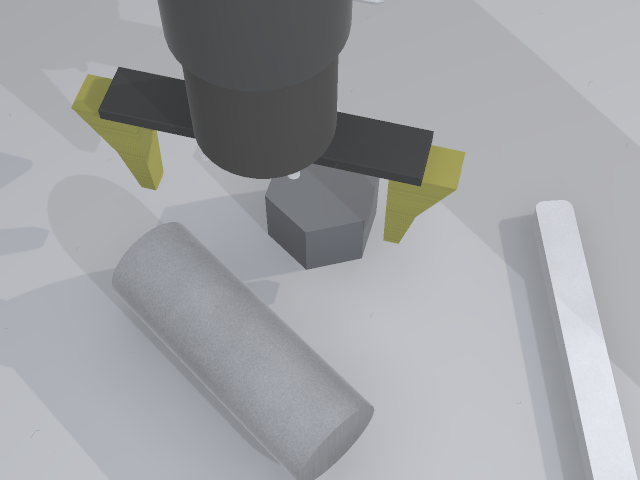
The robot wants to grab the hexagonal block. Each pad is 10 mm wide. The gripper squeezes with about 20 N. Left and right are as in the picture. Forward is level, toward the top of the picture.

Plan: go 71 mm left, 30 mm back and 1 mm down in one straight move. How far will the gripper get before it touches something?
About 61 mm
